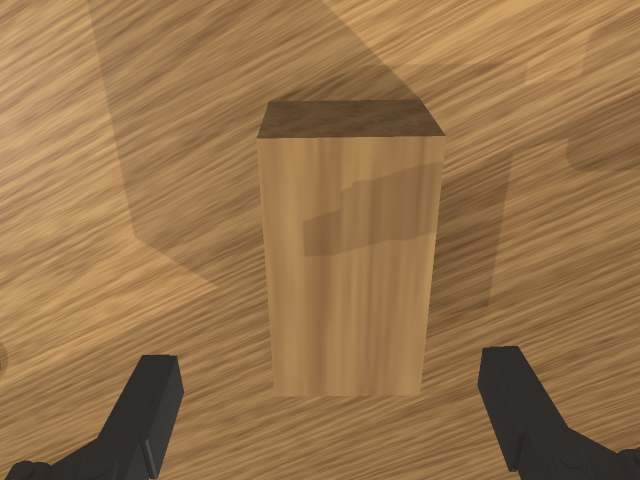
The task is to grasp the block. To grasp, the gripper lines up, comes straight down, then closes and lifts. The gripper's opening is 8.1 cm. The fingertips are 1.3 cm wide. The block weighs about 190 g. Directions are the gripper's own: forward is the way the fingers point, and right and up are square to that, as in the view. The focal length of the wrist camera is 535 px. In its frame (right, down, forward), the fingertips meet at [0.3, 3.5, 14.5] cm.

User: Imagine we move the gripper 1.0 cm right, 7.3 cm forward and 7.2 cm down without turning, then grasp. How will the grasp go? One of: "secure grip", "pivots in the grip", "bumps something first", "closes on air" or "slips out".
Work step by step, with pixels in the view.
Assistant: Open fingertips: [262, 384] and [440, 380]
Their height above the table: 2.8 cm
Way in: clear.
Between the pads: nothing. They close 0.4 cm to the side of it.
Answer: closes on air

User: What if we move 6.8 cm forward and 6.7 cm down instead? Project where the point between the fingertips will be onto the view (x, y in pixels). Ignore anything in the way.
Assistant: [330, 381]

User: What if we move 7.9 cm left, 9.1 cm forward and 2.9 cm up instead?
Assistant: [125, 162]

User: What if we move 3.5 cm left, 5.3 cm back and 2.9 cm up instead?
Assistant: [109, 460]

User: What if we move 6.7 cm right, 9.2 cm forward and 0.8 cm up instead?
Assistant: [487, 199]

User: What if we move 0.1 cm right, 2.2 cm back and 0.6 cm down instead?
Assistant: [336, 451]

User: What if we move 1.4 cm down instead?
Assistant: [330, 408]

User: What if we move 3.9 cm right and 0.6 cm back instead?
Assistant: [479, 382]
